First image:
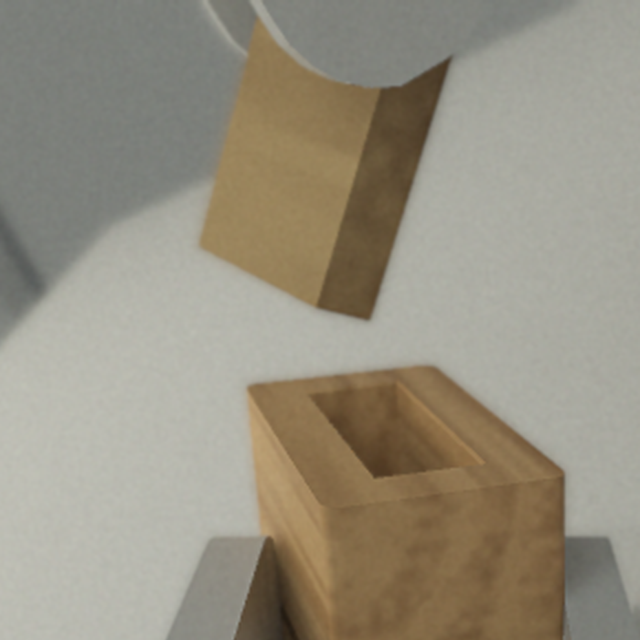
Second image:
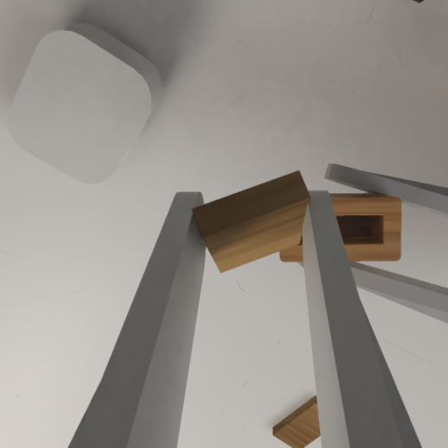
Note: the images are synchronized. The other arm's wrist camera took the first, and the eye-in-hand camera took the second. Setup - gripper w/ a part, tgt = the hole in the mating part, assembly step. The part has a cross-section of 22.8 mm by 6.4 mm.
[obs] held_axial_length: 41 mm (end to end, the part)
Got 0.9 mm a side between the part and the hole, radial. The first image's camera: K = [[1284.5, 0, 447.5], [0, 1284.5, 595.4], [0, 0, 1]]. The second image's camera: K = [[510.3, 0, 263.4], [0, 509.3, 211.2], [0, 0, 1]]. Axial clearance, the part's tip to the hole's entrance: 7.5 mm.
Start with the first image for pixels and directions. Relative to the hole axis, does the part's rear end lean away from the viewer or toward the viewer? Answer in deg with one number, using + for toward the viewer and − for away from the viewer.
-5

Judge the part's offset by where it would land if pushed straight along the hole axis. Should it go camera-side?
Yes.

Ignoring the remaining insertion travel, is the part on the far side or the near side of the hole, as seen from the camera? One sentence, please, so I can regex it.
It is on the far side.

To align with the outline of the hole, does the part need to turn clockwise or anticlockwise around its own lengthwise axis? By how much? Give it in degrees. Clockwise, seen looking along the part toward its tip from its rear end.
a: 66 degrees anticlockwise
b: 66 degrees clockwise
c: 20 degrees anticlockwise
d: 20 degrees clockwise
d

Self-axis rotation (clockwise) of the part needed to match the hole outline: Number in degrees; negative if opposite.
+20

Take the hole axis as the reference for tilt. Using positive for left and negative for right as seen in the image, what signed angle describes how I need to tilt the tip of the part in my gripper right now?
-21°

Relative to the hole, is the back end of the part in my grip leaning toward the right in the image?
Yes

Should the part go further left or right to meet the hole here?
right

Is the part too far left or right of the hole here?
left

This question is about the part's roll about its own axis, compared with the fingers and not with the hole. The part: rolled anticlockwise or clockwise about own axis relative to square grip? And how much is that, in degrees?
Anticlockwise, 20 degrees
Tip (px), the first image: (279, 283)
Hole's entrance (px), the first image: (387, 423)
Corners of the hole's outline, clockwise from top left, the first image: (307, 391), (396, 381), (482, 463), (376, 477)
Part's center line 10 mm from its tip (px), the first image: (309, 179)
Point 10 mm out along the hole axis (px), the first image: (380, 302)
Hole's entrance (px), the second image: (340, 229)
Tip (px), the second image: (256, 247)
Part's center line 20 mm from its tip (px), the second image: (254, 229)
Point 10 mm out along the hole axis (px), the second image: (346, 234)
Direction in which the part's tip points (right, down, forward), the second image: [0.01, 0.28, 0.96]
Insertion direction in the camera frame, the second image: [0.00, -0.09, 1.00]
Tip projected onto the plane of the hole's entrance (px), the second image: (256, 243)
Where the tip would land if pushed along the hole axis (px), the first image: (286, 360)

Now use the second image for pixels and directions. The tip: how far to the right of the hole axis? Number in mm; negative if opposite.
-24.1

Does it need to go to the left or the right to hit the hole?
right
